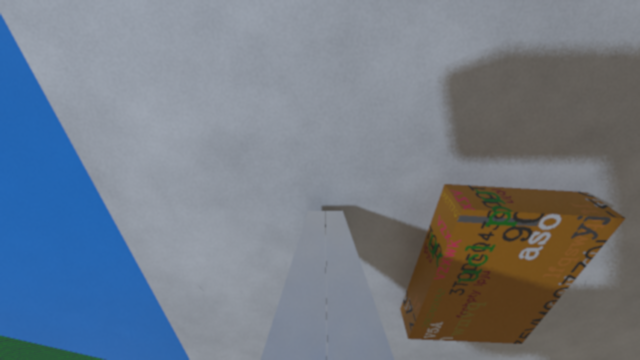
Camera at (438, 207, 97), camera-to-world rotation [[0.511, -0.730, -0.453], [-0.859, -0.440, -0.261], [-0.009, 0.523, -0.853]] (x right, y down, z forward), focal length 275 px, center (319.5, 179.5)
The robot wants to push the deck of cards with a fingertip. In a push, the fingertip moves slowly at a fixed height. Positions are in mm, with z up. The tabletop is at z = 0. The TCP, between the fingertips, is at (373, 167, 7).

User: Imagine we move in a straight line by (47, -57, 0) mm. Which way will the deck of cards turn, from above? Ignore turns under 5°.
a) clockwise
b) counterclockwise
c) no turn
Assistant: a

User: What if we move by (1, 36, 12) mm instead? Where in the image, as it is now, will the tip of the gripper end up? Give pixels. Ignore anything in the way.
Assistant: (238, 202)

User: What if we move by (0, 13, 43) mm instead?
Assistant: (286, 305)

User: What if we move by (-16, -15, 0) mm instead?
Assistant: (335, 258)
